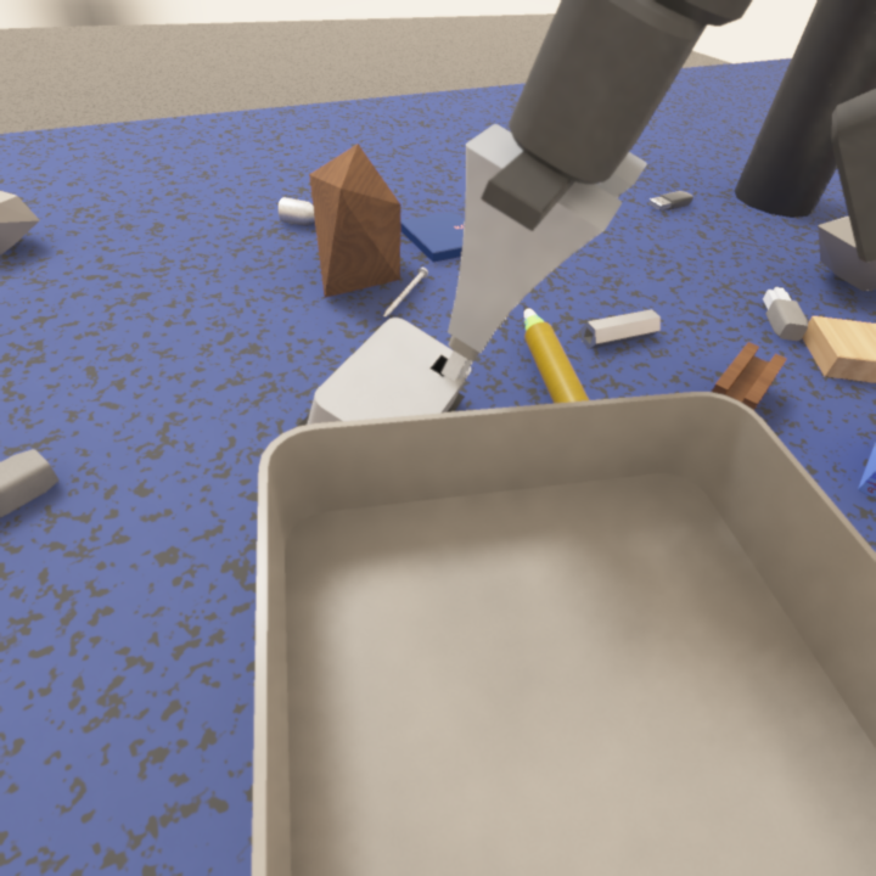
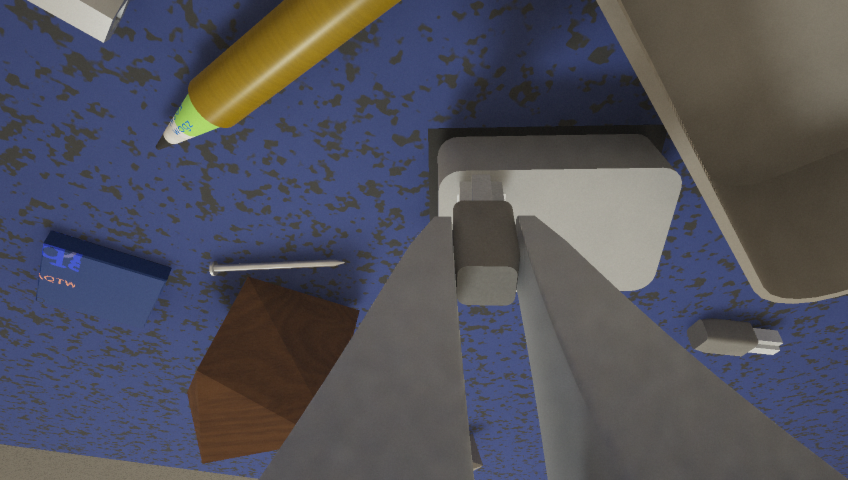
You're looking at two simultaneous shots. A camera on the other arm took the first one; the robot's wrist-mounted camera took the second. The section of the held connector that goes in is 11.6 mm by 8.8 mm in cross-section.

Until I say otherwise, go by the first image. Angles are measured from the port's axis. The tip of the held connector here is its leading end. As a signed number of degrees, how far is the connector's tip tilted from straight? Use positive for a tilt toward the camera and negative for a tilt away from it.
+2.5°

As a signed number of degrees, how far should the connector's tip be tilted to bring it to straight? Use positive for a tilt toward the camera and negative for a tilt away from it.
-2.5°

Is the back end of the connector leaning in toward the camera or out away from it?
away

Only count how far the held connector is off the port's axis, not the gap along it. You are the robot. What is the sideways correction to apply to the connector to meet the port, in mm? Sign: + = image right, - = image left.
-5 mm

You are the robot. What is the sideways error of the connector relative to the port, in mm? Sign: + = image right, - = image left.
+5 mm

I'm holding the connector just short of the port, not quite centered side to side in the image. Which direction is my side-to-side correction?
Leftward.
